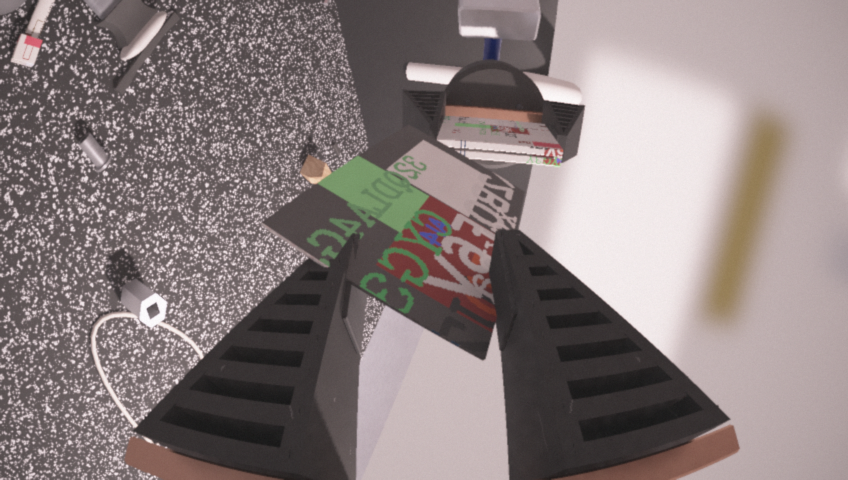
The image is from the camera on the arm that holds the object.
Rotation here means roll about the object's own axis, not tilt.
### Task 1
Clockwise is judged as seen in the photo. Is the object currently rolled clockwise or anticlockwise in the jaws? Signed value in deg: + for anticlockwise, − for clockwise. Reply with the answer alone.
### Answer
-26
